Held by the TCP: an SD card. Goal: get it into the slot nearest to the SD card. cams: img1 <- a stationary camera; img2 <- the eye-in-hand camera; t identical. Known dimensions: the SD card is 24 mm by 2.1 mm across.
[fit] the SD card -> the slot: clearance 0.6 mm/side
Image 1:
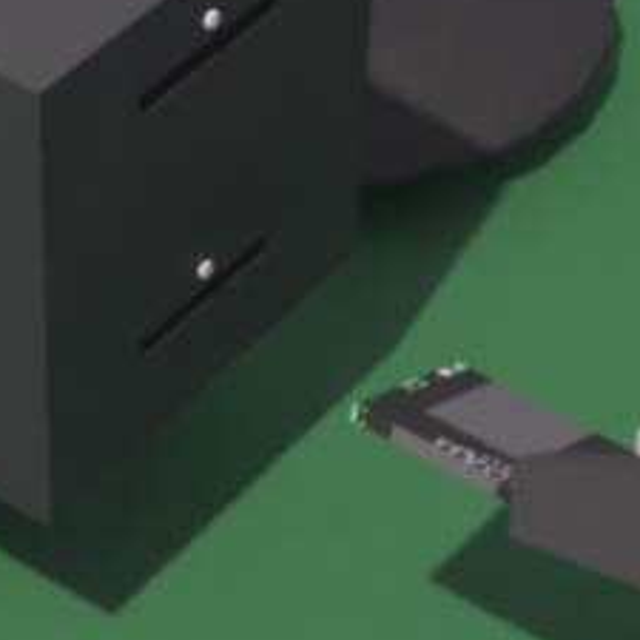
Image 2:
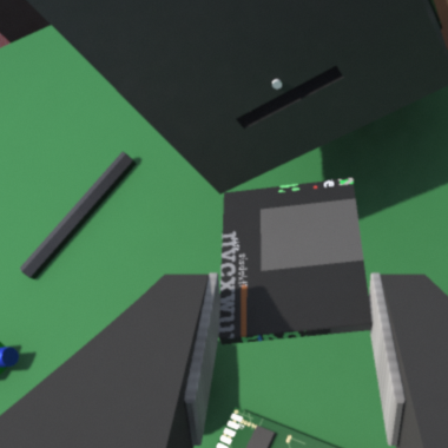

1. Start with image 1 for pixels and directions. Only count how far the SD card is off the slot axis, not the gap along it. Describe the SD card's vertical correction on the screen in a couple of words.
Move it down
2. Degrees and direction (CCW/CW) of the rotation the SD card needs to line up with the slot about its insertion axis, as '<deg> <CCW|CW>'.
24 CCW
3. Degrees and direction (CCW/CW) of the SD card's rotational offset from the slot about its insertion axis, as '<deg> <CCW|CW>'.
24 CW
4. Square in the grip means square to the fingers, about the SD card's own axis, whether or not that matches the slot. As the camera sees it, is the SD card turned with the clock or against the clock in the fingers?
against
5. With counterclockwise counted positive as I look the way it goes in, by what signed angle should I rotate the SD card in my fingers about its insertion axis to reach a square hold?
-7°
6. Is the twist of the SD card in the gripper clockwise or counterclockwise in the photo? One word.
counterclockwise
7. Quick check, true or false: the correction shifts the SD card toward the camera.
False
